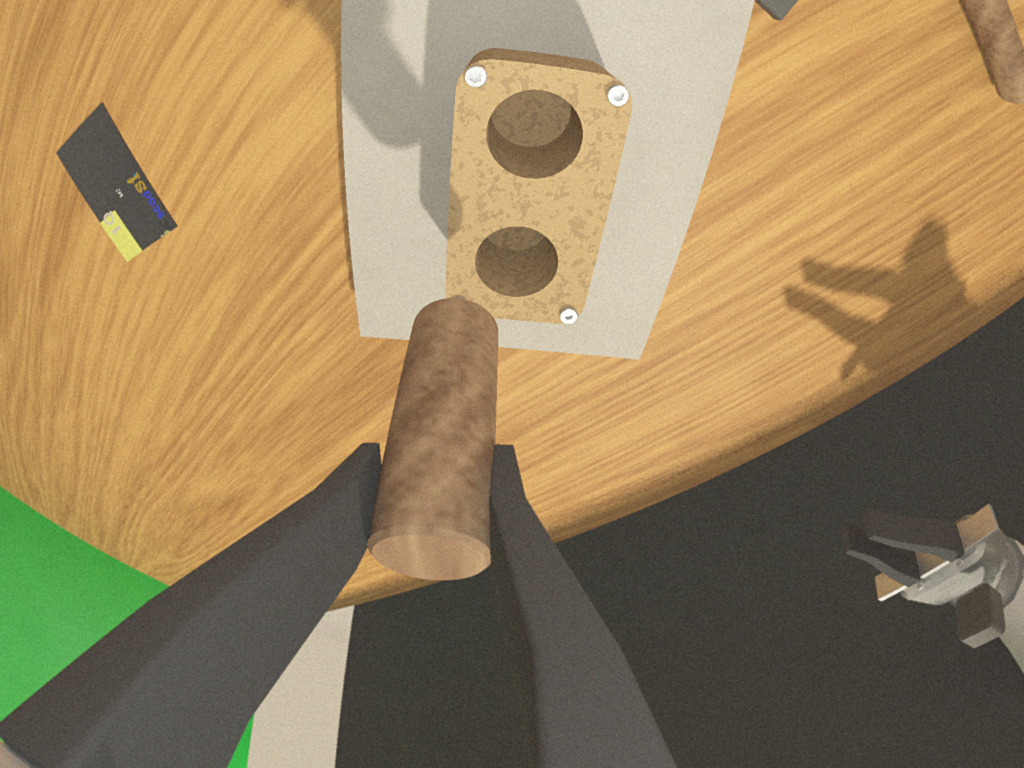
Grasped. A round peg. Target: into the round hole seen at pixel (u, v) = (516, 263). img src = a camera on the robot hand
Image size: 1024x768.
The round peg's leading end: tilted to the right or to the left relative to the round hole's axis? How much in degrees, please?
0°

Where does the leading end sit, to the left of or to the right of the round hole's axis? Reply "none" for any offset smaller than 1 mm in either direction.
Left

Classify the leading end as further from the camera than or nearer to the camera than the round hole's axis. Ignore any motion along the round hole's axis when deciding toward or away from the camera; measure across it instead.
Further
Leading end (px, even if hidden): [455, 330]
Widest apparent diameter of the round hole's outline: 83 px
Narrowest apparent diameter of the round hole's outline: 70 px
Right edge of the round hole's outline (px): [557, 266]
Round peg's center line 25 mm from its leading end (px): [447, 390]
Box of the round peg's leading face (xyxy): [417, 298, 494, 359]
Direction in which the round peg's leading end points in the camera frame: [0.00, -0.72, 0.70]
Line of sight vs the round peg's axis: 40°
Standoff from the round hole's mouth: 34 mm
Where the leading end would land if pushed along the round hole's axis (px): [464, 271]
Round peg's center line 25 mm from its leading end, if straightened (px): [447, 390]
